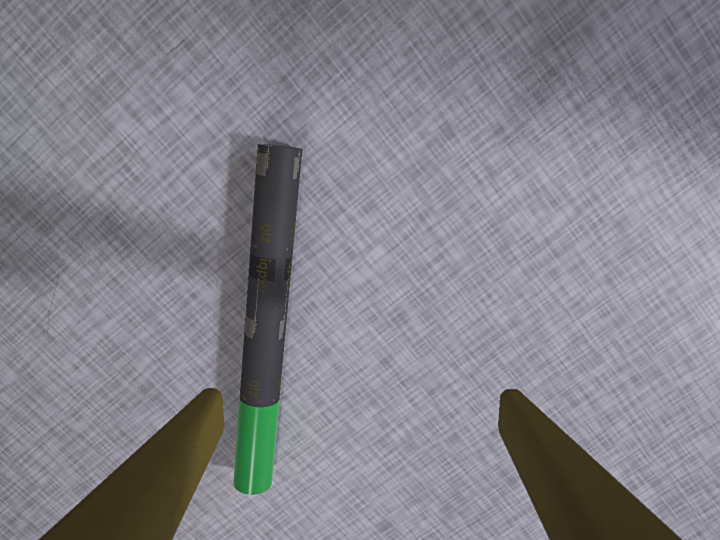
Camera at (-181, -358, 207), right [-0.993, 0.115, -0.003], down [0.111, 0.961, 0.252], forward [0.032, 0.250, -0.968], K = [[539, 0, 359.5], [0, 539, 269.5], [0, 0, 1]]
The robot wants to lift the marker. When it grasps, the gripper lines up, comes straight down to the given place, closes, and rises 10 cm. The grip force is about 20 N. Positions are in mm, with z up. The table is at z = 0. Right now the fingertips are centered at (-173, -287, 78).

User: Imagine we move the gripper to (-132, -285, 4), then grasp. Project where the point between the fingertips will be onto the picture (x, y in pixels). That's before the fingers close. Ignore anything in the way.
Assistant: (262, 332)

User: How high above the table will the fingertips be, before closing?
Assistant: 4 mm

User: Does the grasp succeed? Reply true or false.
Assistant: true
